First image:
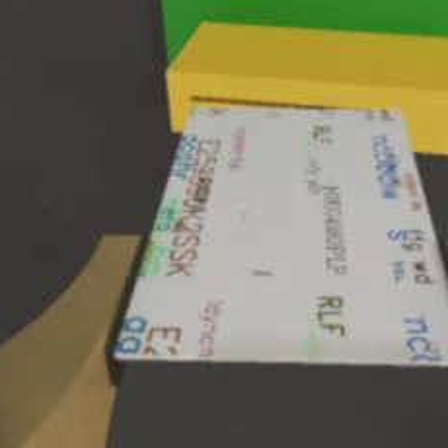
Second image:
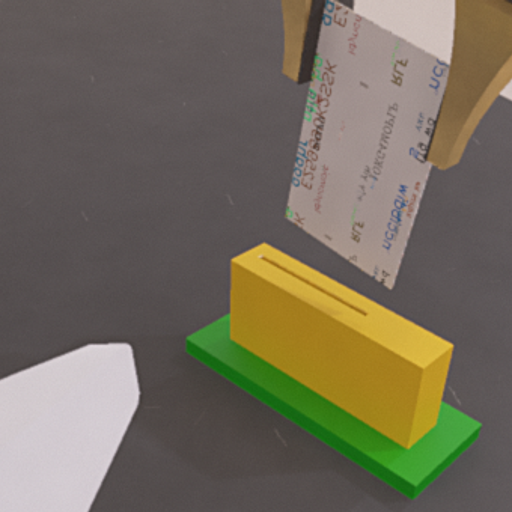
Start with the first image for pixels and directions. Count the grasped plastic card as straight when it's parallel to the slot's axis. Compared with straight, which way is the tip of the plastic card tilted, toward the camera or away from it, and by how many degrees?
Away from the camera, 2.9°
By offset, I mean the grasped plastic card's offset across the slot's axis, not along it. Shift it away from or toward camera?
Away
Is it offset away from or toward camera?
Toward
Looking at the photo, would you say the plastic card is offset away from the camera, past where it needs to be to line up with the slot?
No
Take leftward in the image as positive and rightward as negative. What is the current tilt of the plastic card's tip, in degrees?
7.4°
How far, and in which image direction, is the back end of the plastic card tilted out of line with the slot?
7.4° to the right
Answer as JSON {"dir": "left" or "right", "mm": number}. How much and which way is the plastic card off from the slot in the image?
{"dir": "right", "mm": 4}
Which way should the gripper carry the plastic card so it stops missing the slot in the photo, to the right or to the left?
It should carry it to the left.
